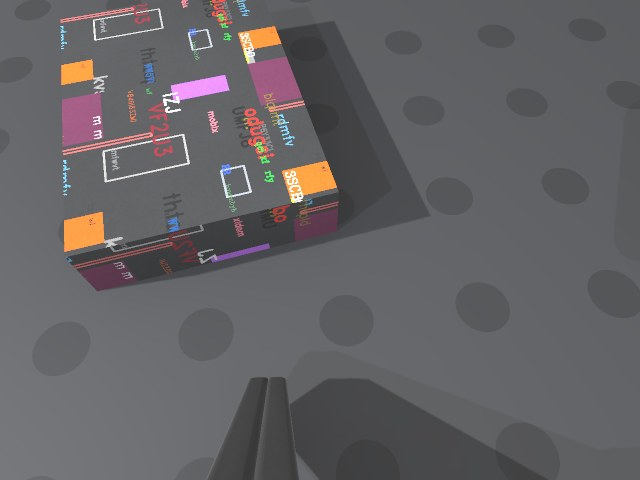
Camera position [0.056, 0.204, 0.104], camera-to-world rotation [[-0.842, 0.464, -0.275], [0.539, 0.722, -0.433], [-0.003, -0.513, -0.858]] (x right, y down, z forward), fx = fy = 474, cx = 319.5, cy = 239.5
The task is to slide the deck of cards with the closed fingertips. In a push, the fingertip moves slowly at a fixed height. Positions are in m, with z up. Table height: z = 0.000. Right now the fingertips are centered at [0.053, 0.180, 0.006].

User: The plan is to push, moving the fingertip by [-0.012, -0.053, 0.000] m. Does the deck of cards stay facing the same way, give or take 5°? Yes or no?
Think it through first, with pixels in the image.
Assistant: The push goes from [269, 396] to [210, 192].
In the image, it goes mostly up.
The center of mass is at [188, 117]. Projected to the push's height, it's at [190, 122].
The push's line passes through the center of mass.
Pushing up, through the center of mass, slides it with almost no turn.
Answer: Yes
